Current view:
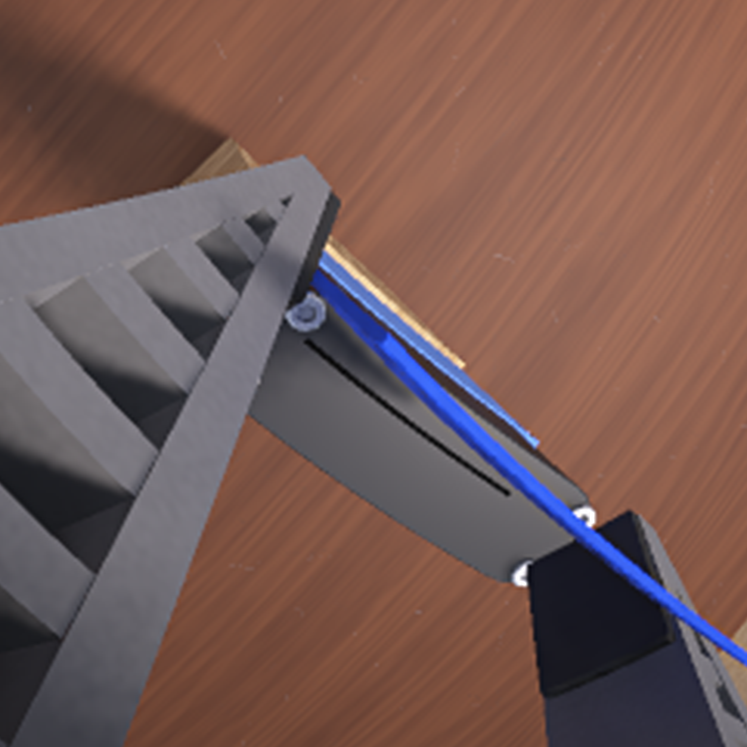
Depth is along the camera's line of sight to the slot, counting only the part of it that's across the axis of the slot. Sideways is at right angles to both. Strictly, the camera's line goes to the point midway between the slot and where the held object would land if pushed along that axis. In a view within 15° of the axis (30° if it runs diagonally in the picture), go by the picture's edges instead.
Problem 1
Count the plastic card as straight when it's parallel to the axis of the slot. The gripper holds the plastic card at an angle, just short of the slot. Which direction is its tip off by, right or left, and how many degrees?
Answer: Left, 3 degrees
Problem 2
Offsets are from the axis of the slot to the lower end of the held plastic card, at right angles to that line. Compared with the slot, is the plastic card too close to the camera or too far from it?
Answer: Too close
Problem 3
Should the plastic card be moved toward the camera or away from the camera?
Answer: away from the camera
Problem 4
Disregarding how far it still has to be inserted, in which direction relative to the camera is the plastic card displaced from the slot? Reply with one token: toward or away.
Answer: toward
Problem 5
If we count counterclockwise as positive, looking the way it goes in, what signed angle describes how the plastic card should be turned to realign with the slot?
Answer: 6°
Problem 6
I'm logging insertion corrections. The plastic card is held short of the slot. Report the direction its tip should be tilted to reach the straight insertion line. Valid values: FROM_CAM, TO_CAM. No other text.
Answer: TO_CAM
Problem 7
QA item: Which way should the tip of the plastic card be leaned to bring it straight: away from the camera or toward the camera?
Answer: The tip should be leaned 4° toward the camera.
